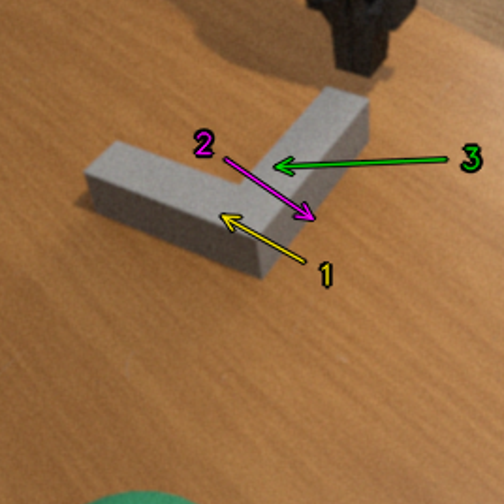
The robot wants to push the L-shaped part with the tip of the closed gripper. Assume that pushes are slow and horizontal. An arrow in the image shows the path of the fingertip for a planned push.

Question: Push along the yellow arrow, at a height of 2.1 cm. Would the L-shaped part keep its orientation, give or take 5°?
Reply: No
